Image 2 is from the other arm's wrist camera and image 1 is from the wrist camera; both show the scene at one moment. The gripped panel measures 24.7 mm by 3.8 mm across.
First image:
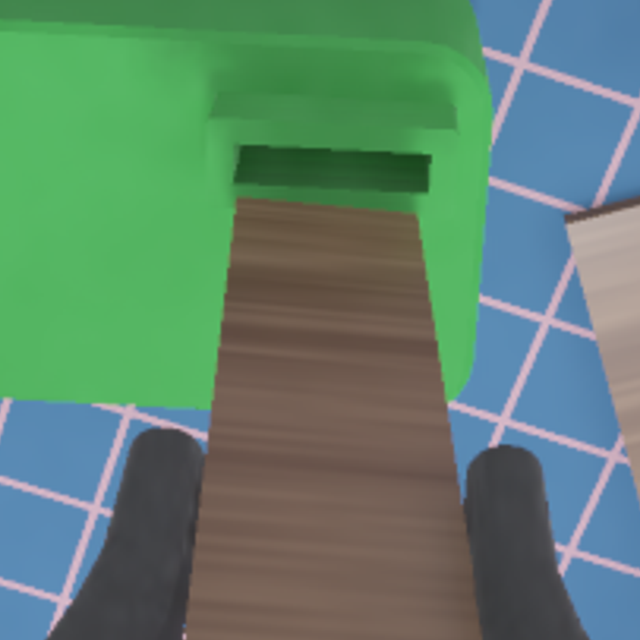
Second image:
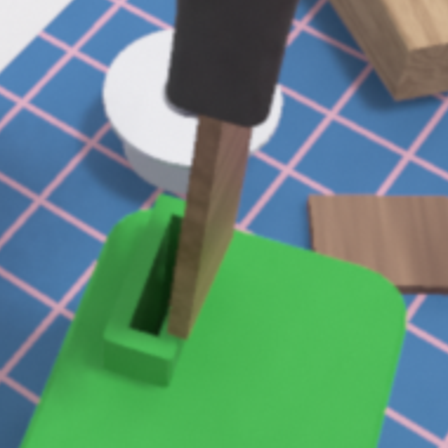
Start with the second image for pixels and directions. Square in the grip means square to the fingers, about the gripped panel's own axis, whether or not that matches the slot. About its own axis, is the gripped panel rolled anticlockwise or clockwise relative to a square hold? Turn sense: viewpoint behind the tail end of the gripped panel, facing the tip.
Clockwise
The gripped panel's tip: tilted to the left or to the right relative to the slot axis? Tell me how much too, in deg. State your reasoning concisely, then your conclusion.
Tip at [200, 284]
30 mm back along its center line: [217, 182]
If it were straight, that would be at [216, 188]
The difference has a component of 0.6 px to the right
At about 6.1 px/mm, that's 0.6 / 6.1 = 0.1 mm
Its tail end leans asin(0.1 / 30) = 0° that way
So: 0°
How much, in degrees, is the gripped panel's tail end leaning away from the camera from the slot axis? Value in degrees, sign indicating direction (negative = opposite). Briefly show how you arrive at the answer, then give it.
Tip at [200, 284]
30 mm back along its center line: [217, 182]
If it were straight, that would be at [216, 188]
The difference has a component of 6.0 px further from the camera
At about 4.87 px/mm, that's 6.0 / 4.87 = 1.2 mm
Its tail end leans asin(1.2 / 30) = 2° that way, so its tip points nearer to the camera
So: 2
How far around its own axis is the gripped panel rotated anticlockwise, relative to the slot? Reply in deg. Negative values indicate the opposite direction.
-4
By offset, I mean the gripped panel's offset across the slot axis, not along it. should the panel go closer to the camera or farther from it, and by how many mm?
farther from the camera, 1.7 mm
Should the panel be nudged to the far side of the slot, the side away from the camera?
Yes
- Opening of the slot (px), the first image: [331, 169]
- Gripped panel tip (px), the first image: [325, 217]
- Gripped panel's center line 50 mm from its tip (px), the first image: [329, 403]
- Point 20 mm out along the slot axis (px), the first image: [326, 229]
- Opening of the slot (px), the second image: [165, 273]
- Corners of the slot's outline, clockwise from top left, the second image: [171, 213], [201, 221], [158, 337], [127, 328]
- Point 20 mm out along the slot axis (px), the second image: [173, 211]
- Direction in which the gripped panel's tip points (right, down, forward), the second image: [-0.01, 0.62, 0.79]
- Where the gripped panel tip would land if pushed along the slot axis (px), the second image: [200, 286]
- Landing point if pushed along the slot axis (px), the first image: [325, 215]
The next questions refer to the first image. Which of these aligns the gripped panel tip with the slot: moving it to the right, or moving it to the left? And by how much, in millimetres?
Right, 0.3 mm
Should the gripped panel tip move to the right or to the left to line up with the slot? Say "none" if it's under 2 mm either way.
none
